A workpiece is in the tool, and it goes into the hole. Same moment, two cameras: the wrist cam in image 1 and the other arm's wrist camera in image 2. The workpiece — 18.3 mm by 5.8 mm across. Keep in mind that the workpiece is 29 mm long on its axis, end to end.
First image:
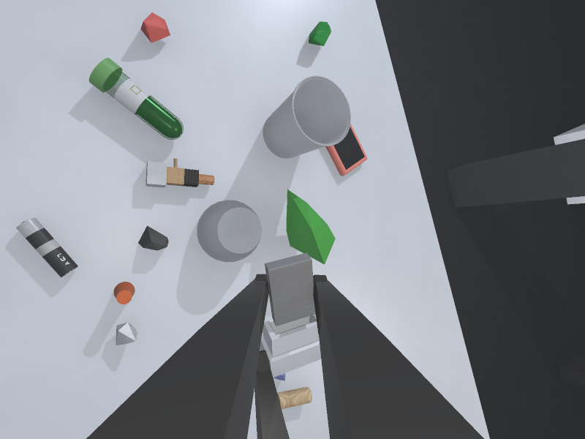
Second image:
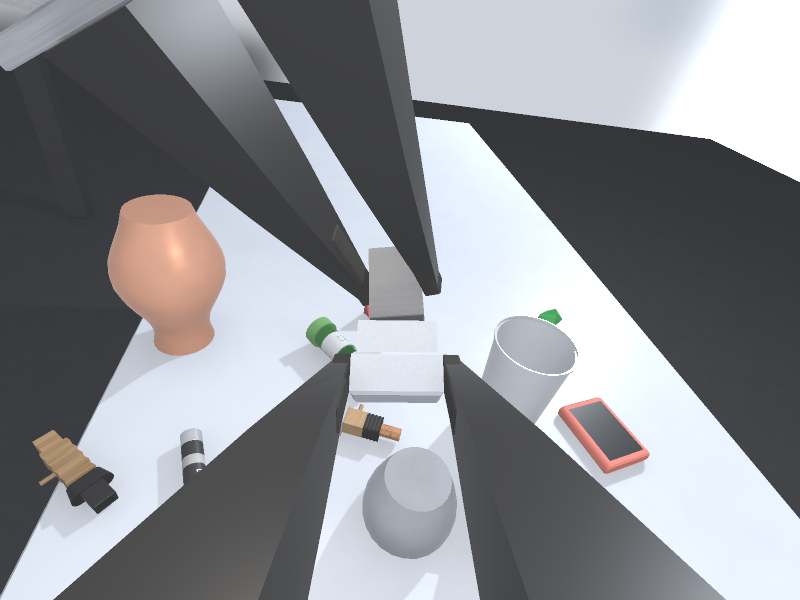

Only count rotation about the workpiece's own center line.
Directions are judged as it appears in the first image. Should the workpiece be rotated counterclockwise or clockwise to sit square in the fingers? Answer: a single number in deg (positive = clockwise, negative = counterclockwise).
19.5
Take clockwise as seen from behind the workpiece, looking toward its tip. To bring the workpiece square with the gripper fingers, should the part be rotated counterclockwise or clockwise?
Clockwise
